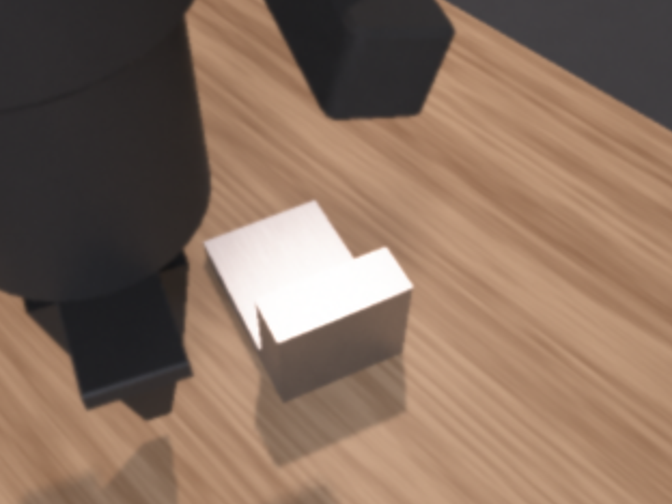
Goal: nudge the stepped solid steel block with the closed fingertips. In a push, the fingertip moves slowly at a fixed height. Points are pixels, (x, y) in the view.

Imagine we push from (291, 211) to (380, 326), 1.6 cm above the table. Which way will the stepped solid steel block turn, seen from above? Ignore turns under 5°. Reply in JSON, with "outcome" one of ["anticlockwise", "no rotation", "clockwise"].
{"outcome": "clockwise"}
